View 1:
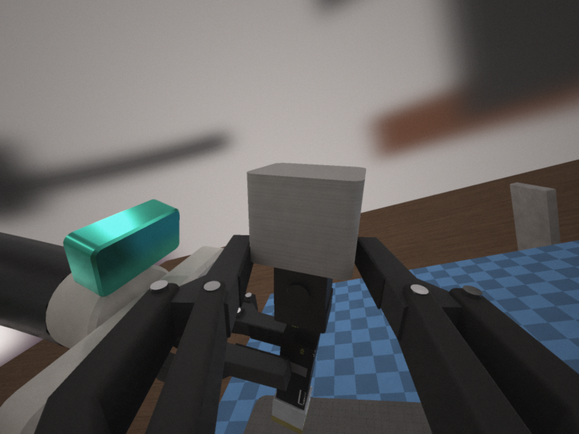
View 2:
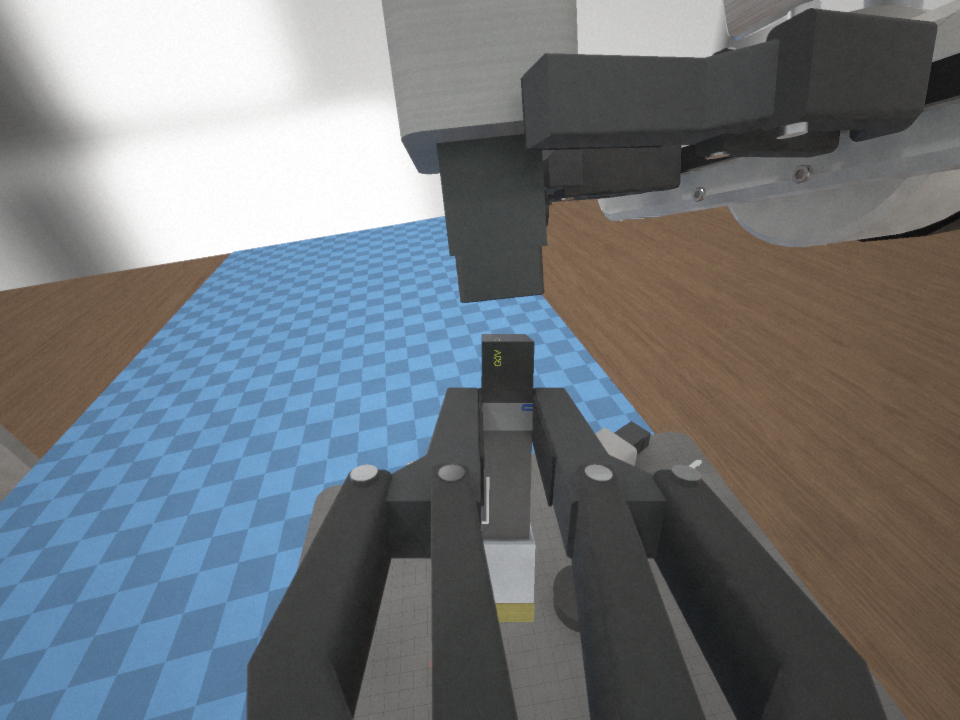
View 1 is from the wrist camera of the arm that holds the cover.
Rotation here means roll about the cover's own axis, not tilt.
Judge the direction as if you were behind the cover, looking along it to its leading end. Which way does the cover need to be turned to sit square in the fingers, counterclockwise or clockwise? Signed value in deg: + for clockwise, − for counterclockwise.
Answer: -18.3
